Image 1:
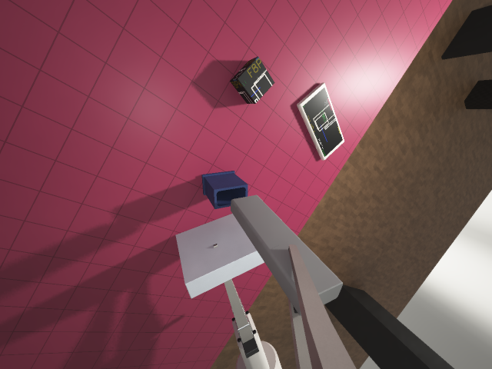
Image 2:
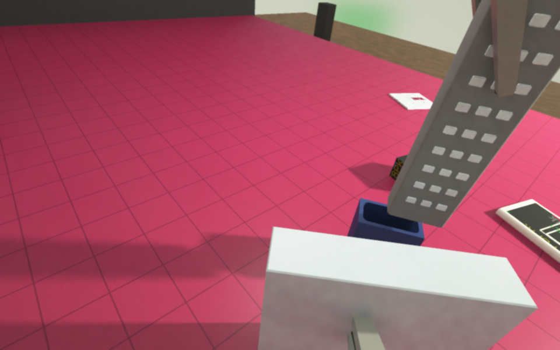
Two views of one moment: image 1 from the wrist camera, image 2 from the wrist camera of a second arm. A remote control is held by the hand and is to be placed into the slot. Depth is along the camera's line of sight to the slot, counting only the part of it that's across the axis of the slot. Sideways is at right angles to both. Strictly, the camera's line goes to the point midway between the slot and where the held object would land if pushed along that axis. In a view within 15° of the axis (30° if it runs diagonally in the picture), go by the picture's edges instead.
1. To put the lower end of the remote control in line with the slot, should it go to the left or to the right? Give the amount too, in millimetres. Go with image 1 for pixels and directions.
left, 5.7 mm
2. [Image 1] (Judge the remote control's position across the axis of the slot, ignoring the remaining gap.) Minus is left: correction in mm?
-5.7 mm
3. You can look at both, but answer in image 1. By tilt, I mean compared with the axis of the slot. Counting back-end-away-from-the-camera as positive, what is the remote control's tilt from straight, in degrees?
4.6 degrees
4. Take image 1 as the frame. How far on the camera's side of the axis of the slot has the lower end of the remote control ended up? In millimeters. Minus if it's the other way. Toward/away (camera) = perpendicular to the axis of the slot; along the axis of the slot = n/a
-10.0
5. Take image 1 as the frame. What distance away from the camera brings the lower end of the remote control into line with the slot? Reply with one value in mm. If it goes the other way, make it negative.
-10.0
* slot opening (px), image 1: [231, 196]
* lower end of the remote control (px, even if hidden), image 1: [244, 202]
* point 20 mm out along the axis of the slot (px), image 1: [238, 203]
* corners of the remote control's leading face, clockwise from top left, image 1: [231, 199], [257, 194], [256, 206], [230, 211]
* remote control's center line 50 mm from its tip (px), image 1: [265, 229]
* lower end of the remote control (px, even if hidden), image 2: [414, 211]
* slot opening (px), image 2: [390, 216]
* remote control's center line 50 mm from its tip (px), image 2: [451, 149]
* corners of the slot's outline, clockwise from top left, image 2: [363, 201], [416, 214], [419, 234], [362, 219]
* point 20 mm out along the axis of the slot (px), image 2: [400, 194]
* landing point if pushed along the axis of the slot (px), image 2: [407, 225]
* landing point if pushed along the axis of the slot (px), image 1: [239, 198]
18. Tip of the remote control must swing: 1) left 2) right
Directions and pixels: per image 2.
2
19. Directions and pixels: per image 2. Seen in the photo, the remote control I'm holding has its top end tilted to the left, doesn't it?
No
